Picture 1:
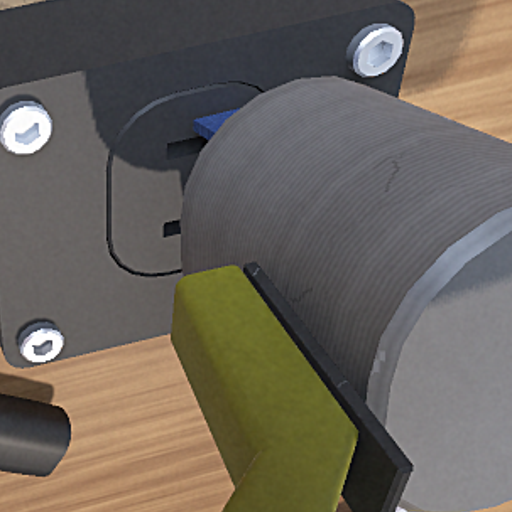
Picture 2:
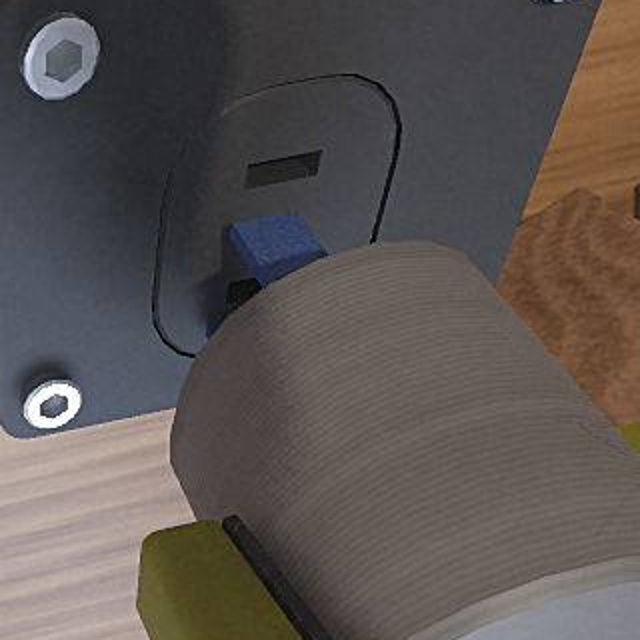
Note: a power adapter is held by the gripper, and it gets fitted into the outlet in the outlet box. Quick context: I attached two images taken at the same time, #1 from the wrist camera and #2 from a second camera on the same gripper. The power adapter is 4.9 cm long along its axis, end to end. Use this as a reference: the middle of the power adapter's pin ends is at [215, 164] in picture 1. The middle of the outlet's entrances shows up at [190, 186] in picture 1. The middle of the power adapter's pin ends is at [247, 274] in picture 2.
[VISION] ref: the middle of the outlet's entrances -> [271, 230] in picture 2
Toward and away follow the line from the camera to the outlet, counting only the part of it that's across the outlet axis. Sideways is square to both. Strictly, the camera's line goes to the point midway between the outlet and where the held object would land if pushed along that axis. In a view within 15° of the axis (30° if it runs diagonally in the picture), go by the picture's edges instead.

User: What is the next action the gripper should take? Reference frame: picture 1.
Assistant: Tilt the power adapter's back end 7° to the left and 5° further from the camera, pivoting on its tip. Move the power adapter 0.0042 m to the left and 0.0015 m further from the camera. Then push it straight in.
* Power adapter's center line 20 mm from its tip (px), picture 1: [308, 226]
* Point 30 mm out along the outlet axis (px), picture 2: [456, 404]
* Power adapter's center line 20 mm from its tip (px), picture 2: [335, 414]
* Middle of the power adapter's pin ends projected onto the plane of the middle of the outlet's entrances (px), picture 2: [241, 268]
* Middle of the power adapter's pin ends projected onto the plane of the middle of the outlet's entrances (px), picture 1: [210, 159]
